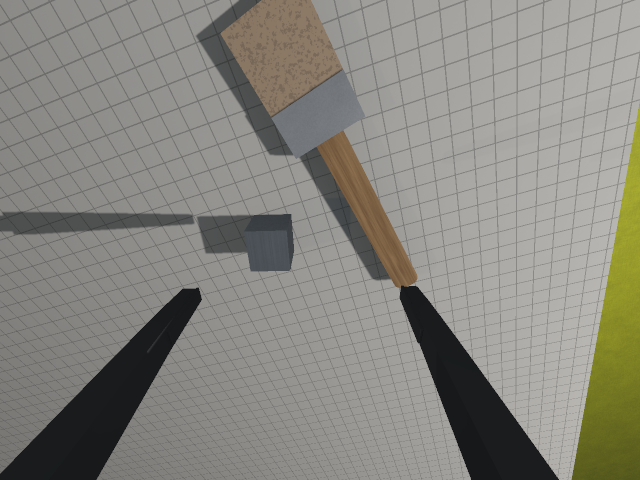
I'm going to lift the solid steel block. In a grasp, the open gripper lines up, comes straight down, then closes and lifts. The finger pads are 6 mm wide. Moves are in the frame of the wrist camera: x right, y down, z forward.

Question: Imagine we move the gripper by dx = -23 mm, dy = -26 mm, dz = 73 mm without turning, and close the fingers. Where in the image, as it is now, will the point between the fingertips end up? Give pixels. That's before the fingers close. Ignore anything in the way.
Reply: (274, 234)

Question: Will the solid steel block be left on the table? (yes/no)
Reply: no

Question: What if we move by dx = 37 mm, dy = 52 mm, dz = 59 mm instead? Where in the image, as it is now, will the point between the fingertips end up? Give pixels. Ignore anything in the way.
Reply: (365, 356)

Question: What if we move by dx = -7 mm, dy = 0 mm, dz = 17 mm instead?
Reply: (287, 285)
